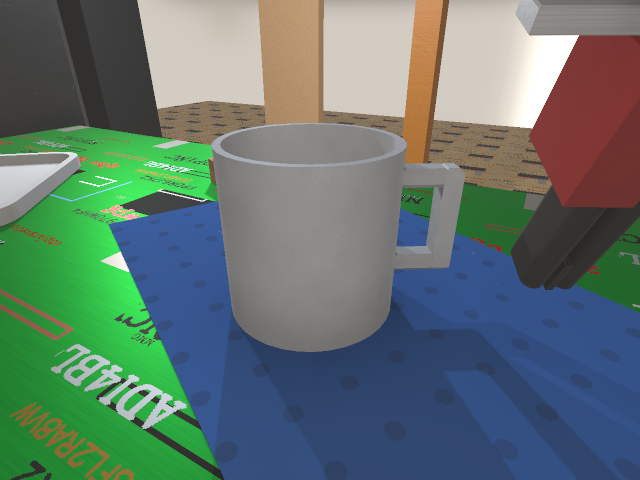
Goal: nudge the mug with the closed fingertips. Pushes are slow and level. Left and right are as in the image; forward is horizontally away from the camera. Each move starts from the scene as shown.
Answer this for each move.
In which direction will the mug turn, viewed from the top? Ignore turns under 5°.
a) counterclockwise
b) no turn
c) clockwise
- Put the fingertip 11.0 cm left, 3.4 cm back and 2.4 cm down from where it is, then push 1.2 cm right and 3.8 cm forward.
b
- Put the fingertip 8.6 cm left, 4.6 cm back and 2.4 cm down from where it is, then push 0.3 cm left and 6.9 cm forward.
b
